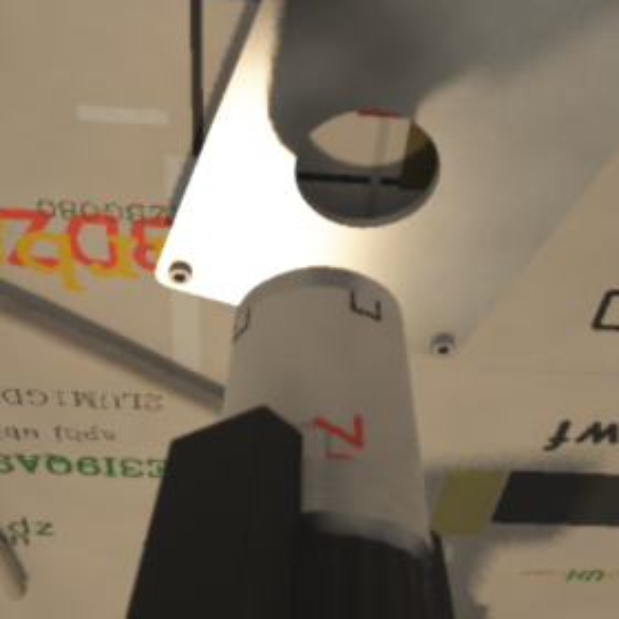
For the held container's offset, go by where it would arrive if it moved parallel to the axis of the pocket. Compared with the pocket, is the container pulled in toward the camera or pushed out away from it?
Pushed out
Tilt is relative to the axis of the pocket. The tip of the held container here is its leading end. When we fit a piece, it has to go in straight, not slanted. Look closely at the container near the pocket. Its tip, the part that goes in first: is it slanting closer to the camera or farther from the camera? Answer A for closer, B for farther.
A
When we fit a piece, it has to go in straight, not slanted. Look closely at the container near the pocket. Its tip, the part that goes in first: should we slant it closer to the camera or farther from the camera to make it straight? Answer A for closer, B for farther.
B
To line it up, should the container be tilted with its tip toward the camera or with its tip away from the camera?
Tilt it 4° with its tip away from the camera.
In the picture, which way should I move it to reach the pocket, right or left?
right
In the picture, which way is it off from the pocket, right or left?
left
